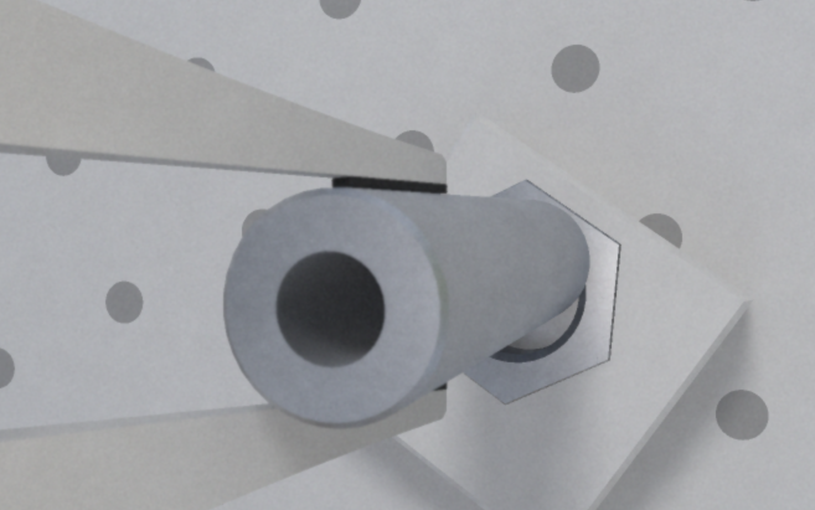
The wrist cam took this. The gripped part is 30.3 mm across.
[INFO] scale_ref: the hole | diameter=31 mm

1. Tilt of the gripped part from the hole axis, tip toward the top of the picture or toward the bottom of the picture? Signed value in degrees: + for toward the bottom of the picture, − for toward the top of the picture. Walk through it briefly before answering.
Tip at (528, 261)
50 mm back along its center line: (482, 272)
If it were straight, that would be at (486, 258)
The difference has a component of 13.9 px toward the bottom of the picture
At about 4.98 px/mm, that's 13.9 / 4.98 = 2.8 mm
Its rear end leans asin(2.8 / 50) = 3° that way, so its tip points toward the top of the picture
=> -3
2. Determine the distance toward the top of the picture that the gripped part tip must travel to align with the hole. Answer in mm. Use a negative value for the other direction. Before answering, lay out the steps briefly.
Tip at (528, 261), hole at (515, 292)
Gap along the axis ≈ 1.0 mm
Pushed straight in, it lands at (528, 261)
Its miss has a component of 31.4 px toward the top of the picture
Scale that way ≈ 4.03 px/mm
Offset = 31.4 / 4.03 = 7.8 mm
=> -7.8
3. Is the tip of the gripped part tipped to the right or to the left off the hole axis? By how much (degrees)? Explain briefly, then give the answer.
Tip at (528, 261)
50 mm back along its center line: (482, 272)
If it were straight, that would be at (486, 258)
The difference has a component of 4.1 px to the left
At about 4.89 px/mm, that's 4.1 / 4.89 = 0.8 mm
Its rear end leans asin(0.8 / 50) = 1° that way, so its tip points to the right
=> 1 deg right
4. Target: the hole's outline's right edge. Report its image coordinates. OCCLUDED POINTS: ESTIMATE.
(577, 292)
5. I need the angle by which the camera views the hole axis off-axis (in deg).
10
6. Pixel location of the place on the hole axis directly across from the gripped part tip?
(514, 292)
